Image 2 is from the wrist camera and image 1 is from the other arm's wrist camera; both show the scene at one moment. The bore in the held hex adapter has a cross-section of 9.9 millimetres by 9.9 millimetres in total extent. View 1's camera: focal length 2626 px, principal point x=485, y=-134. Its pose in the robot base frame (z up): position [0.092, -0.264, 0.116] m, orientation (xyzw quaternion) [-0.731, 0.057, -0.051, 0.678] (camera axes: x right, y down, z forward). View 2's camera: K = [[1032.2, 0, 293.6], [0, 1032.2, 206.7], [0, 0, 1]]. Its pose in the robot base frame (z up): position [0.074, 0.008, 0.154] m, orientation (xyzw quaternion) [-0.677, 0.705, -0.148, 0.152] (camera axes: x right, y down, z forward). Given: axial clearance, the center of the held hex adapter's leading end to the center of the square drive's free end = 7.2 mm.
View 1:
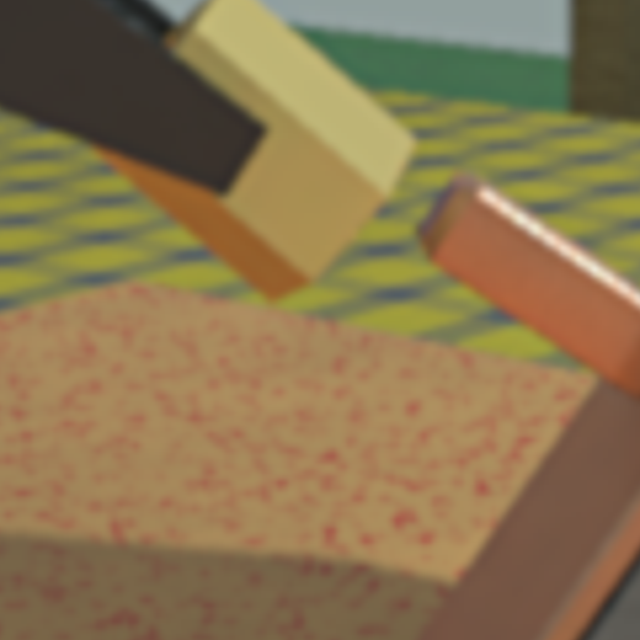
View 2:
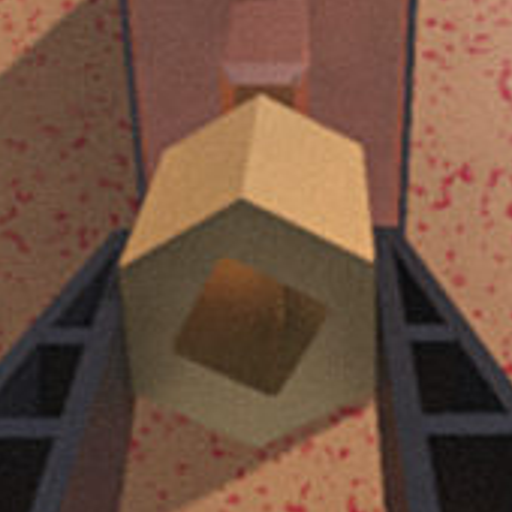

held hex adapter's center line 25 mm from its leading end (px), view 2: x=250, y=319
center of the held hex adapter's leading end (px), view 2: x=265, y=200
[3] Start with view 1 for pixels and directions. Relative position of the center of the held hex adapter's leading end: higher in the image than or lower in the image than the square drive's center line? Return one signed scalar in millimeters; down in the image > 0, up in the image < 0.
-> +6.8
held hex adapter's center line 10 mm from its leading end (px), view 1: x=275, y=162
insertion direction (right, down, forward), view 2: [0.01, -0.50, 0.86]
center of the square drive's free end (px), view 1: x=437, y=207
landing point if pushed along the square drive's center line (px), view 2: x=267, y=167
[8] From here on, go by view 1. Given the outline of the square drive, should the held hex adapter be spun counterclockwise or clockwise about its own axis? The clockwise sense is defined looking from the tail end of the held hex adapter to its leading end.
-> counterclockwise
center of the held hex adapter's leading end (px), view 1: x=345, y=223
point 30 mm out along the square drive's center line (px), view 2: x=252, y=266
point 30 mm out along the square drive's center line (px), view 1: x=205, y=50
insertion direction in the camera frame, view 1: [0.81, 0.57, 0.14]
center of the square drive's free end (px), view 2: x=264, y=111
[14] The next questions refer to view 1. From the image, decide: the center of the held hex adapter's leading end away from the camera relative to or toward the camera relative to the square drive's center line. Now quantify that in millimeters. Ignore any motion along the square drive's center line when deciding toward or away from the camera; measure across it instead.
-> away, 0.7 mm
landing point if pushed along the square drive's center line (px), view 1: x=401, y=260
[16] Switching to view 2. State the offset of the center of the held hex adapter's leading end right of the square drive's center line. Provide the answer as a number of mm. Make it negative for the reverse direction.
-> +0.8
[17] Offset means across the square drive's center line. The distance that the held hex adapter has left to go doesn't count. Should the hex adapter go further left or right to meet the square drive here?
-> left
